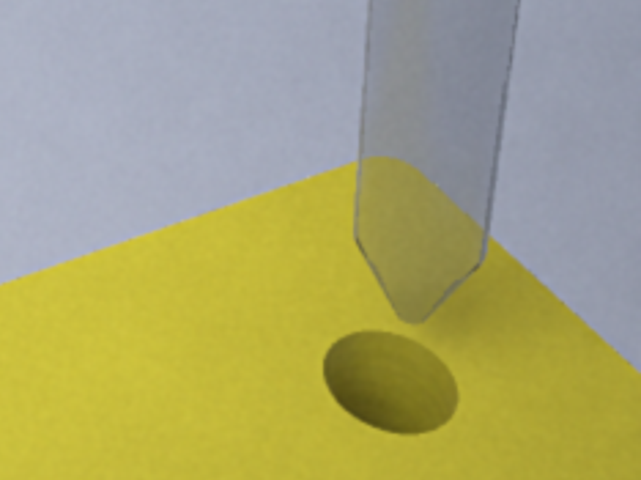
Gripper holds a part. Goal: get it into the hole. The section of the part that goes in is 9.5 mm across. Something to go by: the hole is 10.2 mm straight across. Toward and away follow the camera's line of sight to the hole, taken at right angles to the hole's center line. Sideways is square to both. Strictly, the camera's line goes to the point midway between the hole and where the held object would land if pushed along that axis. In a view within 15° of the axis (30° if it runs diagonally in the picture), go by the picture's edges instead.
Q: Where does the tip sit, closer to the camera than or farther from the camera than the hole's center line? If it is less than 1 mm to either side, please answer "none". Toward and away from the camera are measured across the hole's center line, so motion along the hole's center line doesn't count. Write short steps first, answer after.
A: Tip at (411, 313), hole at (389, 380)
Gap along the axis ≈ 4.8 mm
Pushed straight in, it lands at (401, 352)
Its miss has a component of 31.0 px farther from the camera
Scale that way ≈ 9.31 px/mm
Offset = 31.0 / 9.31 = 3.3 mm
Answer: farther
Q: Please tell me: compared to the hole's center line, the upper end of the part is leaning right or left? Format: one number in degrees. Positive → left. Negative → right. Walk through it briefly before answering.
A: Tip at (411, 313)
30 mm back along its center line: (441, 14)
If it were straight, that would be at (482, 21)
The difference has a component of 42.2 px left
At about 16.14 px/mm, that's 42.2 / 16.14 = 2.6 mm
Its upper end leans asin(2.6 / 30) = 5° that way, so its tip points right
Answer: 5
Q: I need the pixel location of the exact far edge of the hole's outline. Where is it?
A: (400, 335)
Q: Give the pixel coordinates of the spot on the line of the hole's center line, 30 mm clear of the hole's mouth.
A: (456, 102)
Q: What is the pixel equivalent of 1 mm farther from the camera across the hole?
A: 9.5
